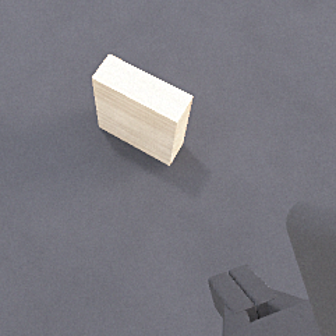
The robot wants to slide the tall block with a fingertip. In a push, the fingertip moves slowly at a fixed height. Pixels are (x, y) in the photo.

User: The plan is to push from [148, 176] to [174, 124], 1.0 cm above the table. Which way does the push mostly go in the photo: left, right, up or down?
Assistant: up

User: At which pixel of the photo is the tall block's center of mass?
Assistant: [141, 113]

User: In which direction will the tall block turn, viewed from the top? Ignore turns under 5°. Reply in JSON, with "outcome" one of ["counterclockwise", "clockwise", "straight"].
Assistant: {"outcome": "counterclockwise"}
